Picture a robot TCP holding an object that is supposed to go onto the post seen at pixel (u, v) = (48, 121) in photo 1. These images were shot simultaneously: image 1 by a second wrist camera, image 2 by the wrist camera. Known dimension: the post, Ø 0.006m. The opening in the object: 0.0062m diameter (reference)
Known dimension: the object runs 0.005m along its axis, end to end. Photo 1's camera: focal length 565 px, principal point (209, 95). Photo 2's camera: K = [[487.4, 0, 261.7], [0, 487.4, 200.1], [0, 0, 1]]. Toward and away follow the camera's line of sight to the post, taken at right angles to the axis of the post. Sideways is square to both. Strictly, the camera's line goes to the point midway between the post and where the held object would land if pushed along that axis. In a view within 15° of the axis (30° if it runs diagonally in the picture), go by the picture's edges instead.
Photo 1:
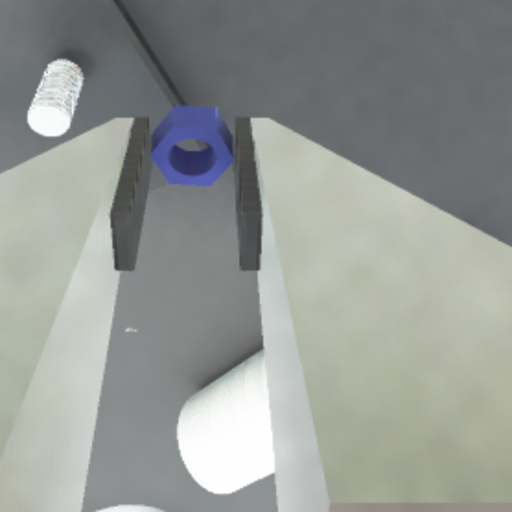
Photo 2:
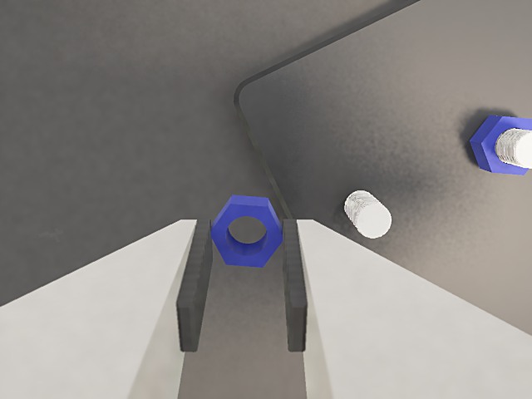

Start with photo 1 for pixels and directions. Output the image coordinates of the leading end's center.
(193, 133)

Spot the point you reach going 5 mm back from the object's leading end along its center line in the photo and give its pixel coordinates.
(192, 157)

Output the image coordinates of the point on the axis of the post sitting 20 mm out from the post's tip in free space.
(7, 237)

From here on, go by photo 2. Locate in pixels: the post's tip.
(373, 221)

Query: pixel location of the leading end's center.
(247, 225)

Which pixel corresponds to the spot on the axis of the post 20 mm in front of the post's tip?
(410, 262)

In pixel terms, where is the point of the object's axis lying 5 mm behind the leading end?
(246, 236)

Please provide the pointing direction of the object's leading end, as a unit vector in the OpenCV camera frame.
[0.00, -0.28, 0.96]

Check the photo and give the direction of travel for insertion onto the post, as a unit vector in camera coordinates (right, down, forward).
[0.00, -0.21, 0.98]

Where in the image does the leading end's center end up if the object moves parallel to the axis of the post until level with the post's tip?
(248, 221)

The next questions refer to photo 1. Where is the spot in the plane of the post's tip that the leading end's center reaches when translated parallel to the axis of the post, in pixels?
(193, 122)

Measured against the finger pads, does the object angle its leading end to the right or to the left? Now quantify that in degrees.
0°

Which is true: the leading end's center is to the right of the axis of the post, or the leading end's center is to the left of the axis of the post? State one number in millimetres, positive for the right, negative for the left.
19.9

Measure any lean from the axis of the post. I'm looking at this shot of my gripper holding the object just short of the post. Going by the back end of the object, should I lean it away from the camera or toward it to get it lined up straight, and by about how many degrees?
Away from the camera, 4°

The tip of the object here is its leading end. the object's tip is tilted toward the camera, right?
no
